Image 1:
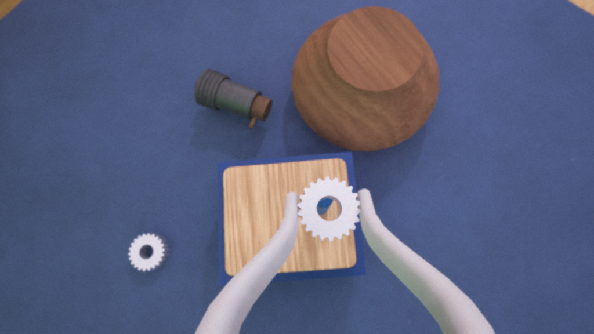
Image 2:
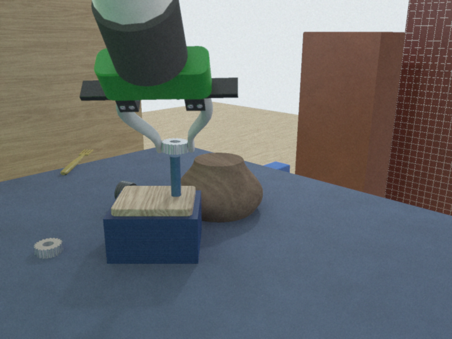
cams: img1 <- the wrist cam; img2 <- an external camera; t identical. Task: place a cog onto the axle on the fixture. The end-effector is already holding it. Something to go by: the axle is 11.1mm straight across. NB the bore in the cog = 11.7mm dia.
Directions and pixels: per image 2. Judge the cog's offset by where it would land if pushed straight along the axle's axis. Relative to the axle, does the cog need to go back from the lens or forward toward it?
Back from the lens, 7.6 mm.
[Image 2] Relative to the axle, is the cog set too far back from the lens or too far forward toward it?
Too far forward toward the lens, 7.6 mm.
